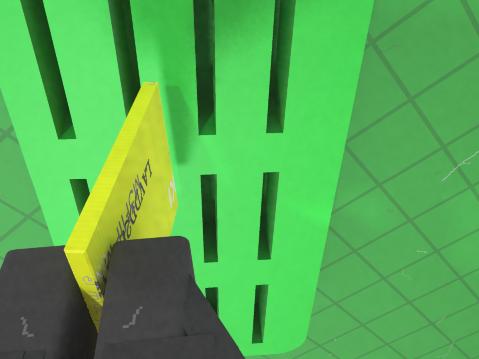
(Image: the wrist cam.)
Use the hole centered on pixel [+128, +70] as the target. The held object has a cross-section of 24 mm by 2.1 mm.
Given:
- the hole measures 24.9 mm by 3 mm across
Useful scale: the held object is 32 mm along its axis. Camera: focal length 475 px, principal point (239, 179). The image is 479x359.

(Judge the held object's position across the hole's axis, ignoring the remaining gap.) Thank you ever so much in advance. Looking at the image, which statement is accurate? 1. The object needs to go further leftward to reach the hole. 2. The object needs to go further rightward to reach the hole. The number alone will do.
1

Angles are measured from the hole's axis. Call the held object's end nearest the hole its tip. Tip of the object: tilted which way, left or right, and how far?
9° to the right

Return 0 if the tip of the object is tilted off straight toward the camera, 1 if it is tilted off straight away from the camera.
0

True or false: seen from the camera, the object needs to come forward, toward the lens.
True

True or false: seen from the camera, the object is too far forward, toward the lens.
False

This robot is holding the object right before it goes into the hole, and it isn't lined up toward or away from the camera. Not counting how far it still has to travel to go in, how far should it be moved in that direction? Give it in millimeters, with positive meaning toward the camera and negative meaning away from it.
+9.3 mm

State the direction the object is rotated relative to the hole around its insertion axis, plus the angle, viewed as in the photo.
counterclockwise, 3°

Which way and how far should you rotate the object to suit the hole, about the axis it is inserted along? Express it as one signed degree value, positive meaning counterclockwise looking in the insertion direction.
-3°
